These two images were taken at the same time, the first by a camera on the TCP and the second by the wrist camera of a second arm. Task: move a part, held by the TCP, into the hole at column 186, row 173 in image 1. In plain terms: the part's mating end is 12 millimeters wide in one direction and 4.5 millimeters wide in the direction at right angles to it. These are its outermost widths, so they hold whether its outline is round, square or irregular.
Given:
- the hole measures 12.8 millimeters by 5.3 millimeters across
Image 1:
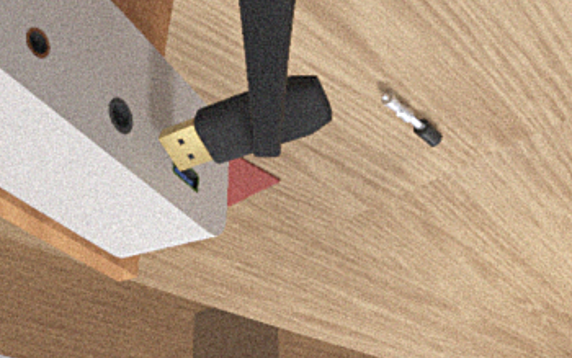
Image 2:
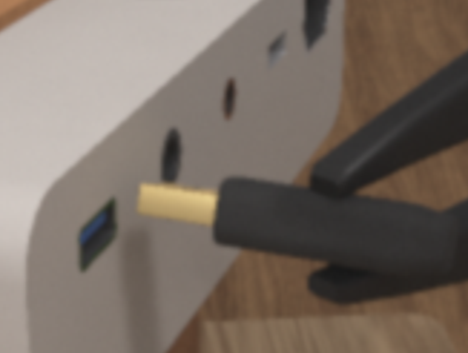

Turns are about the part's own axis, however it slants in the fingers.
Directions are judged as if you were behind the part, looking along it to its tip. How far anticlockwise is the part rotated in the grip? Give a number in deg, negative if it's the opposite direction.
-21

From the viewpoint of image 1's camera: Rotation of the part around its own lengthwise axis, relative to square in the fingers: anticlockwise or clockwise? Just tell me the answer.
clockwise

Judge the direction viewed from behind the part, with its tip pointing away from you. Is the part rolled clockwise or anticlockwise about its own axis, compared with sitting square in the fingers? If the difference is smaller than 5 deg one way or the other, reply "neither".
clockwise

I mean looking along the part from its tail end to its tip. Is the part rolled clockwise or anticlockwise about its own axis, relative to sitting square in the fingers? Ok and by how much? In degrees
clockwise, 21 deg
